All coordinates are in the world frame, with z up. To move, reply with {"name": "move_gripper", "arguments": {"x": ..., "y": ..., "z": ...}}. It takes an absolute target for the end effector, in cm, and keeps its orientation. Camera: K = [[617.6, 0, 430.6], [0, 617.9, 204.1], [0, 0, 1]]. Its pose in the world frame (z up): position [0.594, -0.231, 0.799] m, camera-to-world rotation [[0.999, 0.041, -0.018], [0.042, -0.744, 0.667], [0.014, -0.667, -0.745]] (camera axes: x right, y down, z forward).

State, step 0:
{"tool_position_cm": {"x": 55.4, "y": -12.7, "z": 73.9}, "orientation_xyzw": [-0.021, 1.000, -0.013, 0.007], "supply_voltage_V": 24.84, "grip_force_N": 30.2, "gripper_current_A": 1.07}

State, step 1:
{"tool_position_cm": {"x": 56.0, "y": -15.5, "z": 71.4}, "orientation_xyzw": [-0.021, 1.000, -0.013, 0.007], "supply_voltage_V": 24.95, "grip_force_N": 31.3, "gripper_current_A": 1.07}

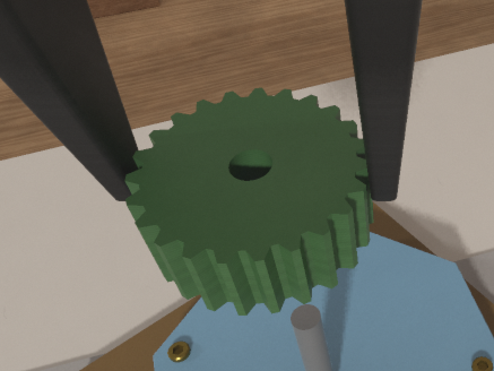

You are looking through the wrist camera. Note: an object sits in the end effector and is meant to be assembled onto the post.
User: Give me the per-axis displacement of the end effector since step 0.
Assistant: {"x": 0.6, "y": -2.8, "z": -2.5}
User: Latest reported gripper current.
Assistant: 1.07 A
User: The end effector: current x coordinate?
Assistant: 56.0 cm
